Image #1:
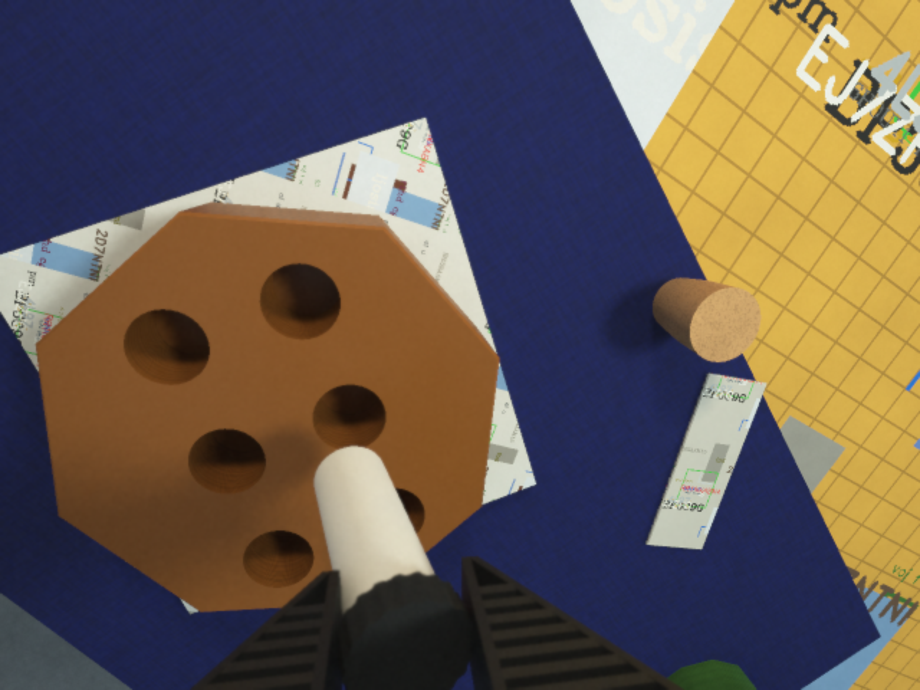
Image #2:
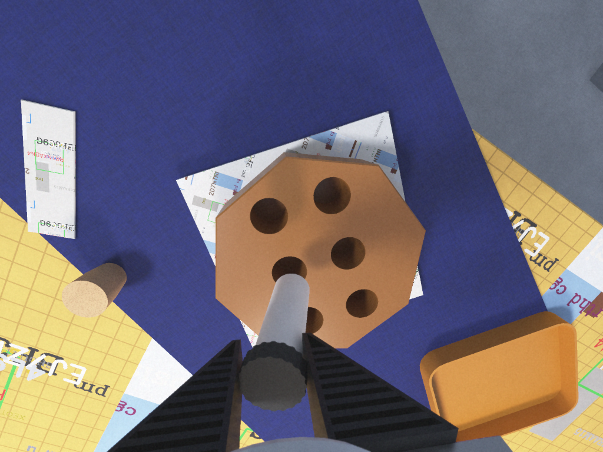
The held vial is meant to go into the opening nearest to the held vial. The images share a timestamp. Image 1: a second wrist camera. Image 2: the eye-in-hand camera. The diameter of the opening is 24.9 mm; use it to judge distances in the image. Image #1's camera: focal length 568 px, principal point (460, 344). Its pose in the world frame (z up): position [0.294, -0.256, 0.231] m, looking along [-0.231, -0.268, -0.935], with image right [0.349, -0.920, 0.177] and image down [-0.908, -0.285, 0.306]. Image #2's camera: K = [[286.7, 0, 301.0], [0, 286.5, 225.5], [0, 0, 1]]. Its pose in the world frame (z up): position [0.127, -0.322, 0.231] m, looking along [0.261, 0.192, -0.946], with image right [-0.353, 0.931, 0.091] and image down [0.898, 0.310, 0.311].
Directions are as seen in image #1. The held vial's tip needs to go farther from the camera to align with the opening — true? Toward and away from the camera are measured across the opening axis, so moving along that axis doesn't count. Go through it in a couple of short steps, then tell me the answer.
Image #1: tip at (349, 477), opening at (349, 418)
Image #2: tip at (292, 288), opening at (289, 272)
Let g be the gap along the axis, d the offset away from image #1's camera, and s the offset to the right in image #1
s ≈ 0.2 mm
In image #1 it looks 17.3 mm out along the axis: 0.42 g + 0.91 d = 17.3
In image #2 it looks 9.6 mm out along the axis: 0.46 g - 0.88 d - 0.14 s = 9.6
Solving: g = 30.4 mm, d = 5.0 mm
Answer: no
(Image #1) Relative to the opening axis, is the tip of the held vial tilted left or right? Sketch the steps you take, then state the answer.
Tip at (349, 477)
50 mm back along its center line: (388, 590)
If it were straight, that would be at (348, 599)
The difference has a component of 40.0 px right
At about 4.69 px/mm, that's 40.0 / 4.69 = 8.5 mm
Its tail end leans asin(8.5 / 50) = 10° that way, so its tip points left
Answer: left
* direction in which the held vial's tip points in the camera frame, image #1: [-0.34, -0.29, 0.89]
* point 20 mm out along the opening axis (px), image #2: (291, 287)
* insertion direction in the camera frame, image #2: [-0.09, -0.31, 0.95]
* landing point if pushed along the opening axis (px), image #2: (289, 266)
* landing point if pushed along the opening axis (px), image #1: (350, 431)
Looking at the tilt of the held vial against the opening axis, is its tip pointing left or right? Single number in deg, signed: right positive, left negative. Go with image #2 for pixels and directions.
10
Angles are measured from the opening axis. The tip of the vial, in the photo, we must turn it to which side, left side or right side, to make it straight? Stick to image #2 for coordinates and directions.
left
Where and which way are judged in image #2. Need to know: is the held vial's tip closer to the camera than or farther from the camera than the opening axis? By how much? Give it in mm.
closer, 4.9 mm
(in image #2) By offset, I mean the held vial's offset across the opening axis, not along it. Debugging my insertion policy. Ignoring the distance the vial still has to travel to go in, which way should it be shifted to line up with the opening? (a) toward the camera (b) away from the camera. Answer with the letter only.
b
